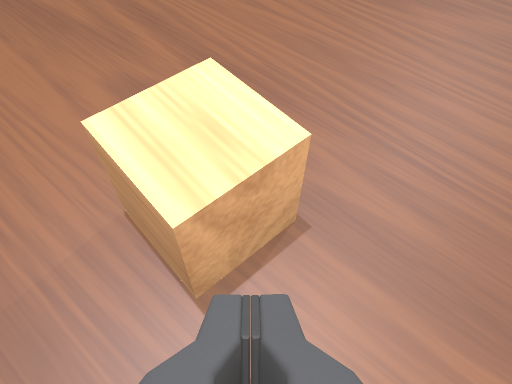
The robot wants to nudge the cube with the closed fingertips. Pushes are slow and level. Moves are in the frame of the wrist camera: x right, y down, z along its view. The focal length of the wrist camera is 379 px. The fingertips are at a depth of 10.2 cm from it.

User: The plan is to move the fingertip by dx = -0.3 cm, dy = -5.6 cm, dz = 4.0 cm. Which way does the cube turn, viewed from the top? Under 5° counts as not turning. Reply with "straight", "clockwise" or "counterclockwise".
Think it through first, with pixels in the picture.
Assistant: The push goes from [250, 328] to [245, 141].
In the picture, it goes mostly up.
The center of mass is at [203, 178]. Projected to the push's height, it's at [196, 136].
The push's line passes right of the center of mass.
Pushing up, right of the center of mass, turns it counterclockwise.
Answer: counterclockwise

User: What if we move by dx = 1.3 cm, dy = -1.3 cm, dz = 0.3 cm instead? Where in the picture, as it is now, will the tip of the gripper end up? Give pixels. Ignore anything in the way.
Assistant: [299, 278]

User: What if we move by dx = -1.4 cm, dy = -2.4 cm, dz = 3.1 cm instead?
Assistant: [211, 227]
